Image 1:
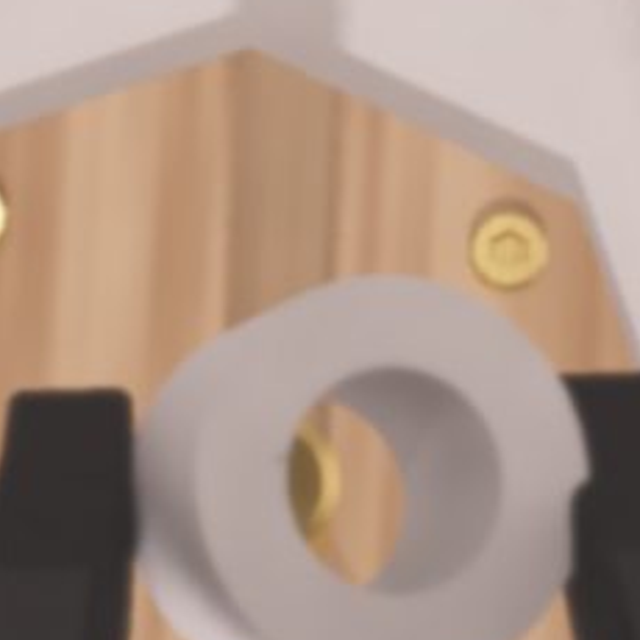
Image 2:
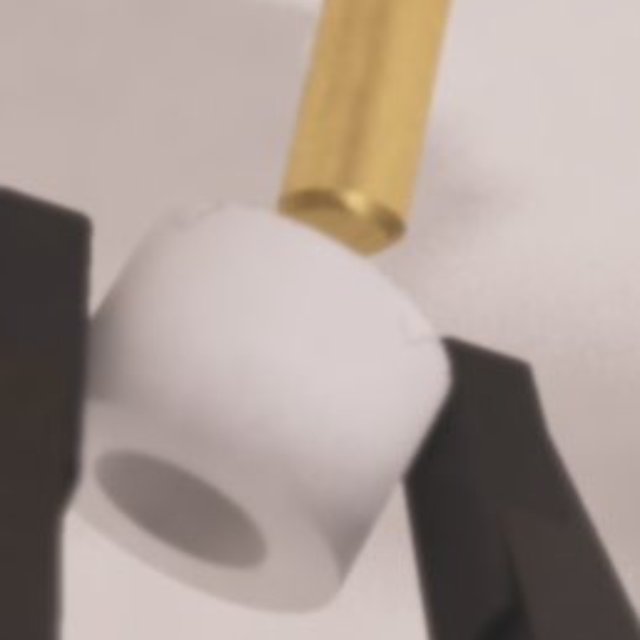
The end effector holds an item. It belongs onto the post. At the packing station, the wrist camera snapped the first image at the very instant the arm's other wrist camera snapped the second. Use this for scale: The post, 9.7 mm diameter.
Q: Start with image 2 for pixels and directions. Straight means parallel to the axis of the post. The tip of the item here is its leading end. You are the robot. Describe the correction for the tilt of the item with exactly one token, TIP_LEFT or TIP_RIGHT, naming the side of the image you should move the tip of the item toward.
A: TIP_LEFT

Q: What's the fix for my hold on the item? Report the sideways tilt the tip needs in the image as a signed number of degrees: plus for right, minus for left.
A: -15.9°

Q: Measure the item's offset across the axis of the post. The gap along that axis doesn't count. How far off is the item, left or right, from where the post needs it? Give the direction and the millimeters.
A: 1.8 mm left

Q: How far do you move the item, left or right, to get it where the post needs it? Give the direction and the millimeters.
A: 1.8 mm right

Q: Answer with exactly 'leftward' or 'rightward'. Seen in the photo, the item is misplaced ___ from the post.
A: leftward

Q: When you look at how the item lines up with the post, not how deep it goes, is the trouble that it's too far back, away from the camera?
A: No

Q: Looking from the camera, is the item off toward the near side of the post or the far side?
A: Near side

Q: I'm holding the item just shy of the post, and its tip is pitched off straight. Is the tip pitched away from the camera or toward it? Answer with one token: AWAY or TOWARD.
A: AWAY
